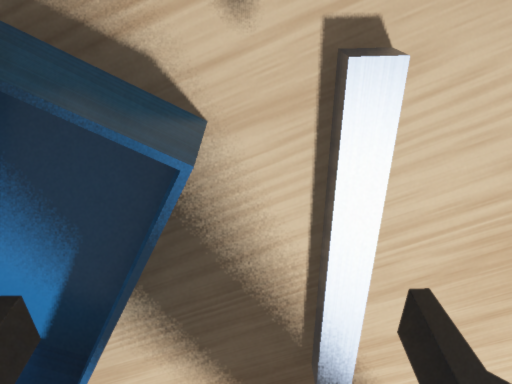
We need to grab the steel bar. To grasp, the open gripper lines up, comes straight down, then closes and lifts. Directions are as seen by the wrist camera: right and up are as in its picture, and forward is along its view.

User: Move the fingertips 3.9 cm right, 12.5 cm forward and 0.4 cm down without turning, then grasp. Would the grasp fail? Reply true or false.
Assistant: false

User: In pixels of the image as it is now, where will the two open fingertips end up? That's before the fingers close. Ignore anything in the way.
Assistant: [220, 254] and [385, 252]
